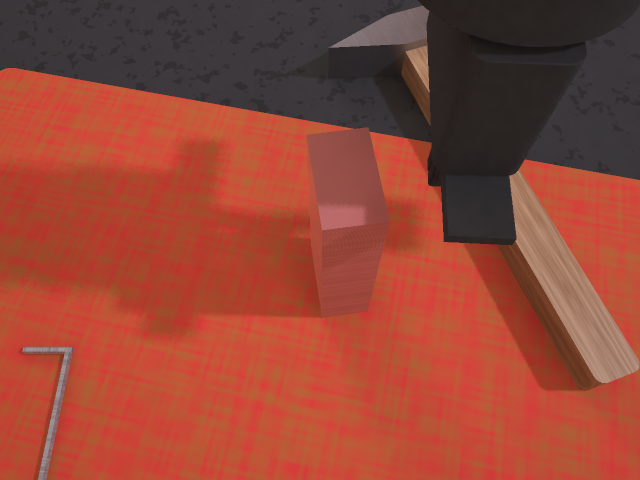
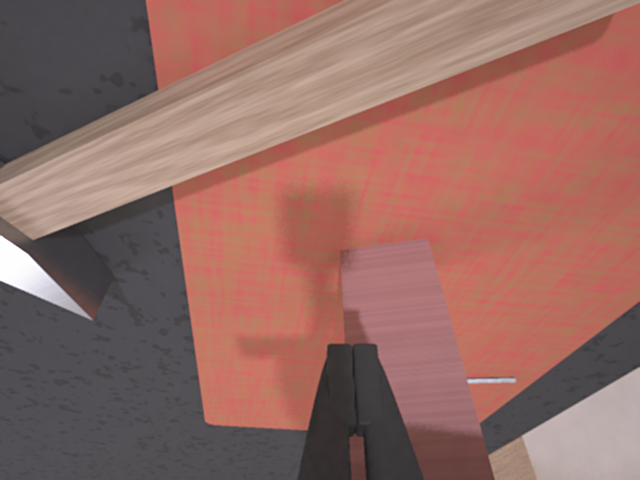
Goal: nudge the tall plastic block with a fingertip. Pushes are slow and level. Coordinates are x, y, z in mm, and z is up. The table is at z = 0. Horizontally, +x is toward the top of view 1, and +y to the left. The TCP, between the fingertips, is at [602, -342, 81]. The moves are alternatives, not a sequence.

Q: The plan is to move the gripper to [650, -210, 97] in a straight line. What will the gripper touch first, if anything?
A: The tall plastic block

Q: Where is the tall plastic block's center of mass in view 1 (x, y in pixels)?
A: [341, 236]

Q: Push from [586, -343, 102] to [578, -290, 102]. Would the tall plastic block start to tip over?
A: Yes.

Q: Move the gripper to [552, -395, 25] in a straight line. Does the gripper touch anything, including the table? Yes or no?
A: No
